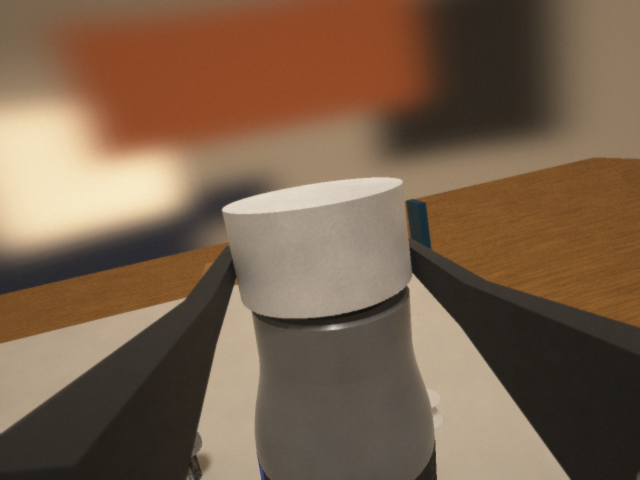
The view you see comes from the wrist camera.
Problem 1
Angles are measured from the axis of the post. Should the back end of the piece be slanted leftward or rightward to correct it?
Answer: It should be slanted rightward.

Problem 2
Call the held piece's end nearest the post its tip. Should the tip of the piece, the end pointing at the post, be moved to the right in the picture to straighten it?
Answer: No

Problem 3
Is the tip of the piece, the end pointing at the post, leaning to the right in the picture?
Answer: Yes

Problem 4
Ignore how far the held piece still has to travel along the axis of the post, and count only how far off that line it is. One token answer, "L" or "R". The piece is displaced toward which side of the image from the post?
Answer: L

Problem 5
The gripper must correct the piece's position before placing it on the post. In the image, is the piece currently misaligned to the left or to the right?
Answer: To the left
